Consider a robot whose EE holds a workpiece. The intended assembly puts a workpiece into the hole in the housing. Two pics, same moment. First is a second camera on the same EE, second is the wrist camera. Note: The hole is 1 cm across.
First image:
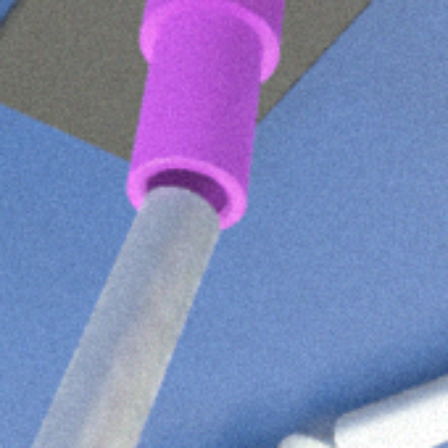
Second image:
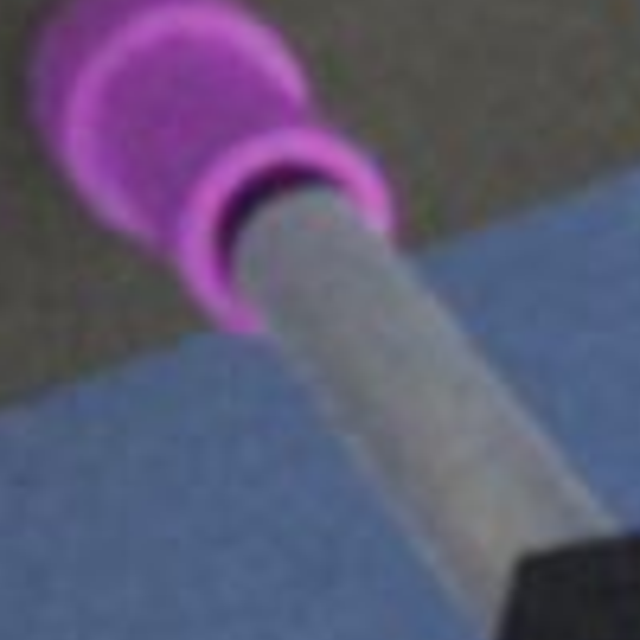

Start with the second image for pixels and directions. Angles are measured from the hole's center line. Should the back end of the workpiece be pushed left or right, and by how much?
Left, 3°

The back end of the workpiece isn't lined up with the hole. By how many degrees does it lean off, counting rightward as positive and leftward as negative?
+3°

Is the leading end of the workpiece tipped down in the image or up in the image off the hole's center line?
up

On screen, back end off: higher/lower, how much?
Lower, 11°

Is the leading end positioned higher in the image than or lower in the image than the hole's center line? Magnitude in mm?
0 mm
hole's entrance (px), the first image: (185, 198)
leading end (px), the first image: (183, 210)
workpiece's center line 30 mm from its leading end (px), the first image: (97, 416)
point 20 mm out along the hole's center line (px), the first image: (163, 343)
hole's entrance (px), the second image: (289, 237)
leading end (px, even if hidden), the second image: (297, 246)
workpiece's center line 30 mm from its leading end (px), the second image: (487, 499)
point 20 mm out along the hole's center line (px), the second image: (389, 346)
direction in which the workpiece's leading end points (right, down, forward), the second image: [-0.47, -0.53, 0.70]
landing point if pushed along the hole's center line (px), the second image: (289, 237)
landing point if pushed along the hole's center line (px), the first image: (185, 198)

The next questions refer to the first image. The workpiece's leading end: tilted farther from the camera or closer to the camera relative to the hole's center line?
farther

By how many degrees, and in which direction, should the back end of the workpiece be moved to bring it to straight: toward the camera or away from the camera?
3°, away from the camera
